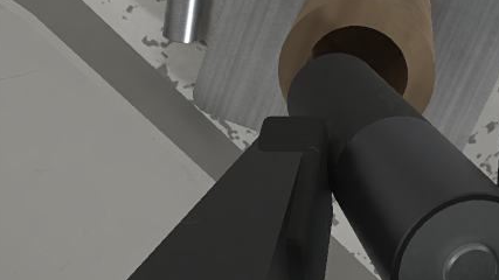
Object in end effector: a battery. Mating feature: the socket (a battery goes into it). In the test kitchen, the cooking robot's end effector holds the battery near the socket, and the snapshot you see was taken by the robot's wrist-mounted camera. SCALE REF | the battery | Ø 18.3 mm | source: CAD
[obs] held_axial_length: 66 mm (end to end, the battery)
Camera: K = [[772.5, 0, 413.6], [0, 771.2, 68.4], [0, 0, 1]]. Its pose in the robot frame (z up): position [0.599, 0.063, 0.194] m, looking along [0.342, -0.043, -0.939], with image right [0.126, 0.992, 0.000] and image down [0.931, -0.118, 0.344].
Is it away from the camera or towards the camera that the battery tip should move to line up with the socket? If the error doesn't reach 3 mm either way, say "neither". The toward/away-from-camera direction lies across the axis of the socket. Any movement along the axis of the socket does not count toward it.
Towards
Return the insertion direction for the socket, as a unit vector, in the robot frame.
[0.00, 0.00, -1.00]
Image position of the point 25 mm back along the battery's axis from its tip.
(370,144)
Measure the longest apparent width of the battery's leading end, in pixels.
96
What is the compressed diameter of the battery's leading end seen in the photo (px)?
88
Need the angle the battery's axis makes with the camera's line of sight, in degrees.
22
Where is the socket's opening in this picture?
(356,74)
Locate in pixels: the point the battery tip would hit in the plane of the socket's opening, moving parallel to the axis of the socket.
(336,89)
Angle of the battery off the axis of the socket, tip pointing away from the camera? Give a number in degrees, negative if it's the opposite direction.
+9
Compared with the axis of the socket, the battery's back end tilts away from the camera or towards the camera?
Towards
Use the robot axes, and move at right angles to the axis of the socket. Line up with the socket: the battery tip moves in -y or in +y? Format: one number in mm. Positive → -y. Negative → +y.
-4
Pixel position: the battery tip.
(334,98)
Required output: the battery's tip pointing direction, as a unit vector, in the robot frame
[0.03, -0.33, -0.94]
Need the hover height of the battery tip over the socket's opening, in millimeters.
5
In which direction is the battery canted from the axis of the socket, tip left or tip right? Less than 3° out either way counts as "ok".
Left
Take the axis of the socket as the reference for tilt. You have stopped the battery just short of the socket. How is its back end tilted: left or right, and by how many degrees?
Right, 18°
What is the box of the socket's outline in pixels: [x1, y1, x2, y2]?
[305, 25, 408, 121]
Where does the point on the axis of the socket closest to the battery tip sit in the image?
(355,83)
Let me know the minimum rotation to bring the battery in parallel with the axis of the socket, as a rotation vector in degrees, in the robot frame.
[20, 2, 0]
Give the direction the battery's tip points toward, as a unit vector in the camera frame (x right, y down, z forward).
[-0.33, -0.26, 0.91]
